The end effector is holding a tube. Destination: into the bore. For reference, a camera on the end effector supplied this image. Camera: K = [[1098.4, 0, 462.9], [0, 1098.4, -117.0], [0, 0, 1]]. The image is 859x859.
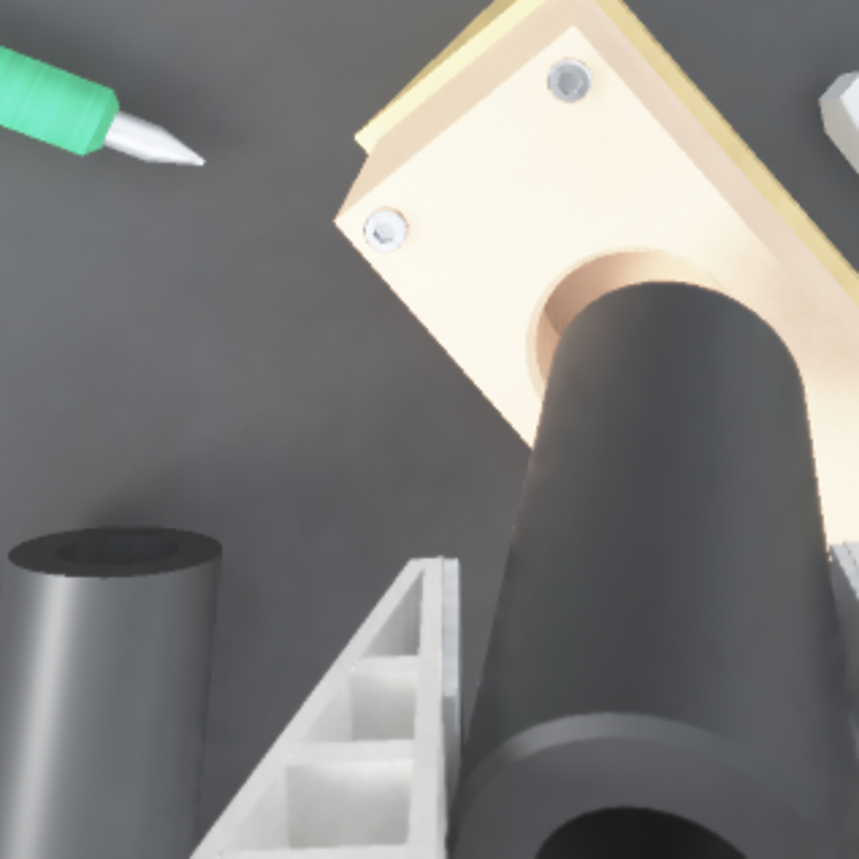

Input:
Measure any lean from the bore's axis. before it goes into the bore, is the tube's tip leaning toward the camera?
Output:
yes
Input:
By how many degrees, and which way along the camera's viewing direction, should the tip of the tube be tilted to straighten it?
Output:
3° away from the camera
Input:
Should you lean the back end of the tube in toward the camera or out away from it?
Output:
toward
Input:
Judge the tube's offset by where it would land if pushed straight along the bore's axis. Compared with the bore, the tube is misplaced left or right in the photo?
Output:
Right
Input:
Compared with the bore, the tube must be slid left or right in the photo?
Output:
Left
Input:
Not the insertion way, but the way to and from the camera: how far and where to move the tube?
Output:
12.8 mm farther from the camera
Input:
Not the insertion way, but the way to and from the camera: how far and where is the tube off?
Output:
12.8 mm too close to the camera
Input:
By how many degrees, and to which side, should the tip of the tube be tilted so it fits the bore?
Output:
7° to the left
